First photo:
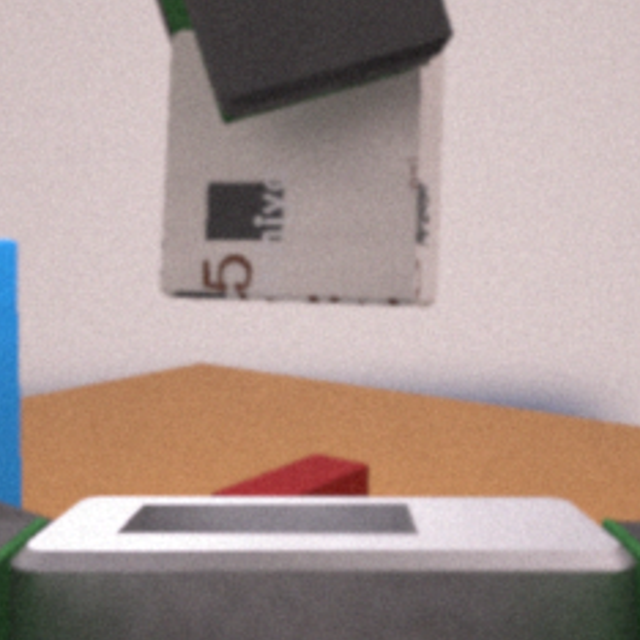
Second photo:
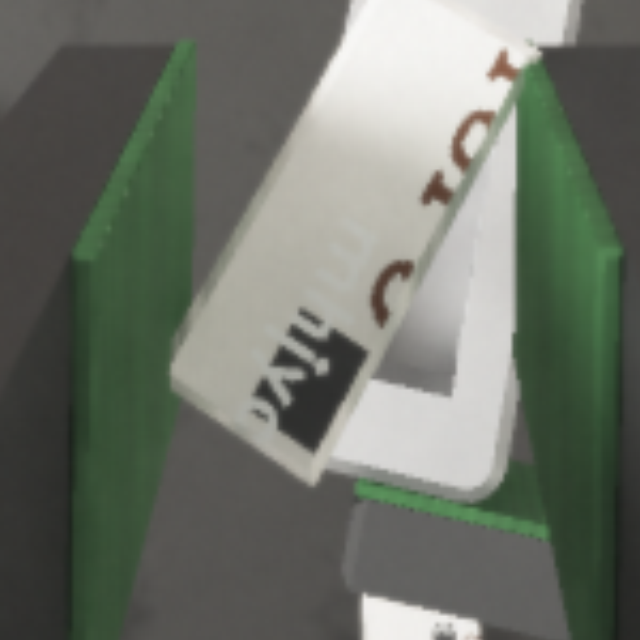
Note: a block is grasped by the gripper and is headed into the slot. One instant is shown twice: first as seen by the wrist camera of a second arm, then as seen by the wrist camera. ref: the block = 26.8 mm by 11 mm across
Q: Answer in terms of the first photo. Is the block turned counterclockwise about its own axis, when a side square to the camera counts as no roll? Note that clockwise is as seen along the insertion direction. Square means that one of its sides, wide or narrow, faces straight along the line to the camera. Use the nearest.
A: No
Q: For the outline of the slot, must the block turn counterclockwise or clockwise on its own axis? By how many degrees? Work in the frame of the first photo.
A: 18 degrees counterclockwise
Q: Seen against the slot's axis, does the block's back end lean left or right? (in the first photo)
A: Right
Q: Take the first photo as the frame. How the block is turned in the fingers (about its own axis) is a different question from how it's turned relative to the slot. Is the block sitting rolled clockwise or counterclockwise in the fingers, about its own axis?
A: Clockwise
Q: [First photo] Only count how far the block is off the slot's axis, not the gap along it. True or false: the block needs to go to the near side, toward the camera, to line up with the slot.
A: True
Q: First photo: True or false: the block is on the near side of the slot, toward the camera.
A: False
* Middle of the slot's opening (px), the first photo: (271, 518)
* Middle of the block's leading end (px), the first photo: (300, 302)
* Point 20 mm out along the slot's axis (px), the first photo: (273, 317)
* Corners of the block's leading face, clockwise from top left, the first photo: (169, 297), (211, 299), (428, 307), (407, 306)
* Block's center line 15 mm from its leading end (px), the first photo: (305, 159)
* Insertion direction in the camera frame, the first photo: [-0.01, 1.00, -0.05]
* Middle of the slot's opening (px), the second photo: (415, 215)
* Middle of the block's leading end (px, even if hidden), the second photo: (378, 193)
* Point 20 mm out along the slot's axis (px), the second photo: (405, 234)
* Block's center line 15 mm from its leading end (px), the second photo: (366, 200)
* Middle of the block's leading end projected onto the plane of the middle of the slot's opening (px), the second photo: (393, 180)
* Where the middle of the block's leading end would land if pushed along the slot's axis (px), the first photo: (298, 511)
